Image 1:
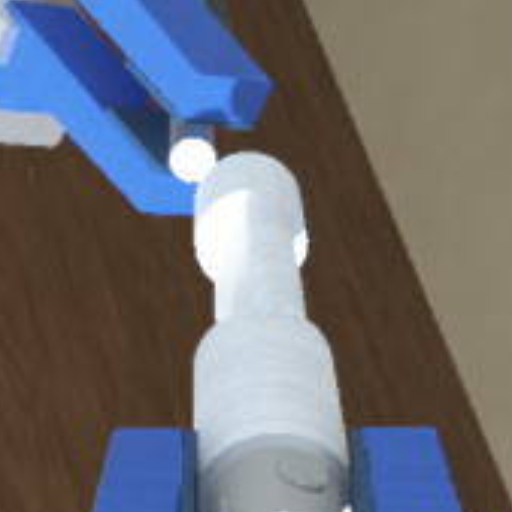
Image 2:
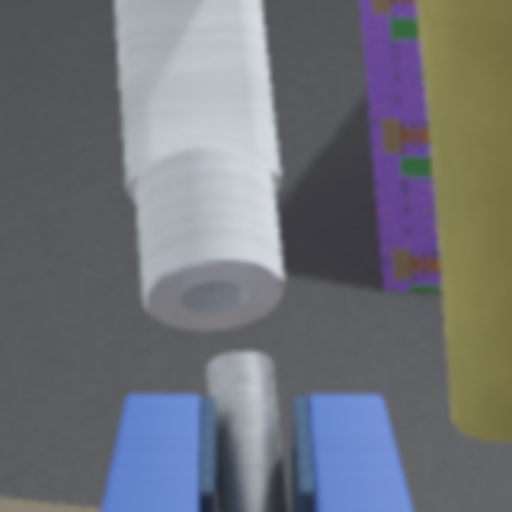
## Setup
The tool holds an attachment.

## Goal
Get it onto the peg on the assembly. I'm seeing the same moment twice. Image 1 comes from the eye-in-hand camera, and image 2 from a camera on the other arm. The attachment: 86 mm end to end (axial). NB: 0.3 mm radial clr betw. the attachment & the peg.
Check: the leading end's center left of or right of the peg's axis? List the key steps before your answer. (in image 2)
Leading end at (214, 298), peg at (239, 366)
Gap along the axis ≈ 11.9 mm
Pushed straight on, it lands at (223, 402)
Its miss has a component of 19.5 px left
Scale that way ≈ 10.26 px/mm
Offset = 19.5 / 10.26 = 1.9 mm
So: Left

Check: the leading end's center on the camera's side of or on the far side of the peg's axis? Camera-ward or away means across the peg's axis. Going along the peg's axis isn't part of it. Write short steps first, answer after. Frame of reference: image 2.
Image 2: leading end at (214, 298), peg at (239, 366)
Image 1: leading end at (247, 201), peg at (192, 160)
Let g be the gap along the axis, d the offset away from image 2's camera, and s the offset to the right in image 2
s ≈ -1.9 mm
In image 2 it looks 7.3 mm out along the axis: 0.89 g - 0.45 d = 7.3
In image 1 it looks 7.5 mm across the axis (right is positive): 0.9 d - 0.43 s = 7.5
Solving: g = 12.0 mm, d = 7.4 mm
So: Far side
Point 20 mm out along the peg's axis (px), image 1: (193, 216)
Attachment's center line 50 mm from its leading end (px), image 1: (263, 378)
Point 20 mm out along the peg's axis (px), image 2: (223, 190)
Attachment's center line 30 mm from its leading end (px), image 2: (193, 61)
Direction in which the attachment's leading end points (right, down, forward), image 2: [0.08, 0.90, -0.43]
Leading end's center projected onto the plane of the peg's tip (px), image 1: (244, 169)

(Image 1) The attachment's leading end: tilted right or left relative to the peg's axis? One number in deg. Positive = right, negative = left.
0
